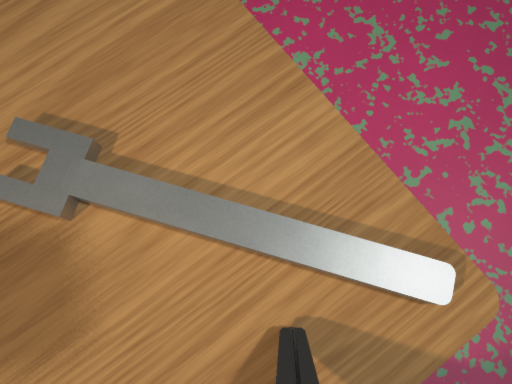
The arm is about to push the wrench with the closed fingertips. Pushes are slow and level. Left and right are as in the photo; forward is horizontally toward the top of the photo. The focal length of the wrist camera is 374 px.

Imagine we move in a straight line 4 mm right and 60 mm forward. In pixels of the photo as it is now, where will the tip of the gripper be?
(298, 169)

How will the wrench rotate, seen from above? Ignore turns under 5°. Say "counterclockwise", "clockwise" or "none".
counterclockwise
